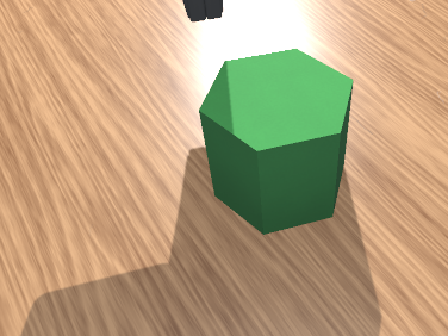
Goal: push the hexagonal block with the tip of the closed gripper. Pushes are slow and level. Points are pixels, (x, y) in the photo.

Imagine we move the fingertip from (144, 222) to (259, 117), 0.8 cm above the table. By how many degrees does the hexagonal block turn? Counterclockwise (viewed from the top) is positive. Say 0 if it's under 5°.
-60
